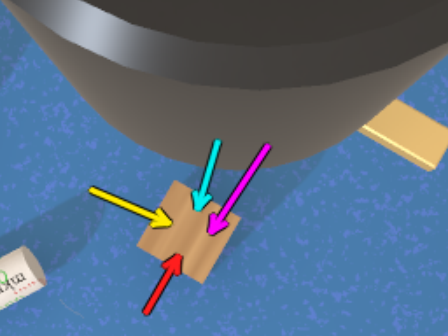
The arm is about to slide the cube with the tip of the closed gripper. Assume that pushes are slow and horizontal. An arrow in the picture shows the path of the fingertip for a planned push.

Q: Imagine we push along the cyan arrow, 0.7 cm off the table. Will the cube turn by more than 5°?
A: No
